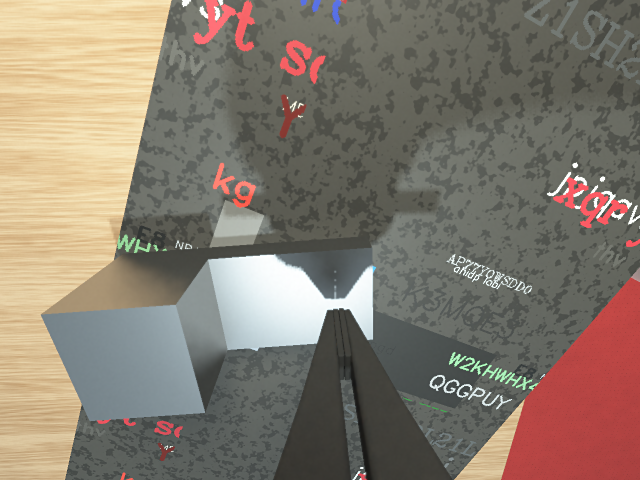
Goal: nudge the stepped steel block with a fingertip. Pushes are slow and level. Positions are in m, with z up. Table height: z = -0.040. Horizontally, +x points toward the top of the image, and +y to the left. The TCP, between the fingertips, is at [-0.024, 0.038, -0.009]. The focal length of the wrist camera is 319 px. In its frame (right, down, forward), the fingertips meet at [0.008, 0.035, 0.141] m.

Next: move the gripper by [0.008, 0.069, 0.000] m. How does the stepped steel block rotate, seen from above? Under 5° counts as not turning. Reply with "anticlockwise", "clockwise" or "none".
anticlockwise
